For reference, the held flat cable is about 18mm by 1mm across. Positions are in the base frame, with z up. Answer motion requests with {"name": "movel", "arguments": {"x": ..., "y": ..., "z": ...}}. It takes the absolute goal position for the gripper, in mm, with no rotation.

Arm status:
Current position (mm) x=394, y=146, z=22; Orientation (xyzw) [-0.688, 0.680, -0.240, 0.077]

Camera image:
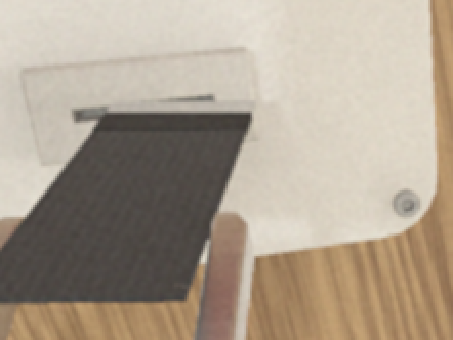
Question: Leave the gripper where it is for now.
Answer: {"name": "movel", "arguments": {"x": 394, "y": 146, "z": 22}}

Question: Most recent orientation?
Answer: [-0.688, 0.680, -0.240, 0.077]
